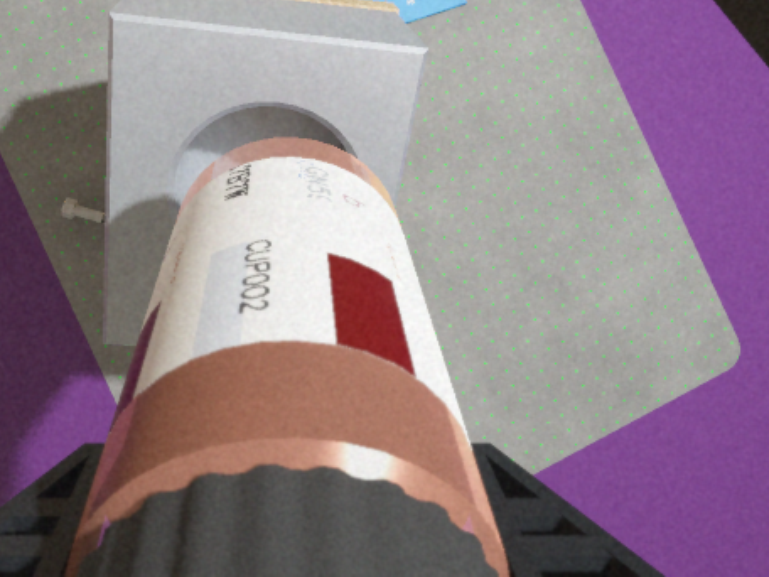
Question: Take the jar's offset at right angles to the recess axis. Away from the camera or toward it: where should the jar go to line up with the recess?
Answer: Away from it
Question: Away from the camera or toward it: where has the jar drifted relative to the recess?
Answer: Toward it
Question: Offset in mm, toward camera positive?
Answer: 8.9 mm
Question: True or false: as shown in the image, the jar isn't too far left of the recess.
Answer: True
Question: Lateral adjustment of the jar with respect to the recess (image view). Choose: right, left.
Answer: Left
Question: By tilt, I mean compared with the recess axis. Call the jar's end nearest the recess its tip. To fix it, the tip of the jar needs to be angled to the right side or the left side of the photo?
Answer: It needs to be angled to the left side.
